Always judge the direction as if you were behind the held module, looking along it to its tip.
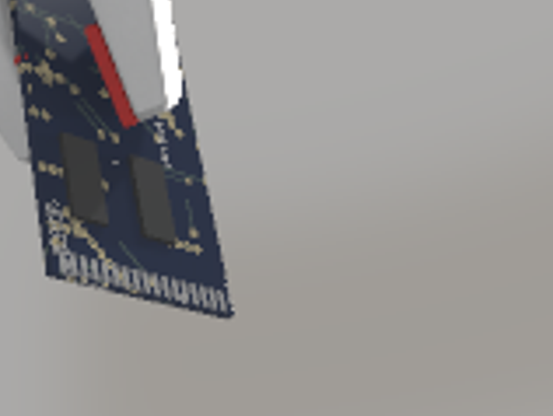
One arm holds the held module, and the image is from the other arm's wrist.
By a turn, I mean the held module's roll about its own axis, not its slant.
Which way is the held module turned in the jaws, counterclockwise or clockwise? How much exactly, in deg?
clockwise, 28 degrees
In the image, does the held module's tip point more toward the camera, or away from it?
toward
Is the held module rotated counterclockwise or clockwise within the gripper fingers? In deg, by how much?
clockwise, 28 degrees
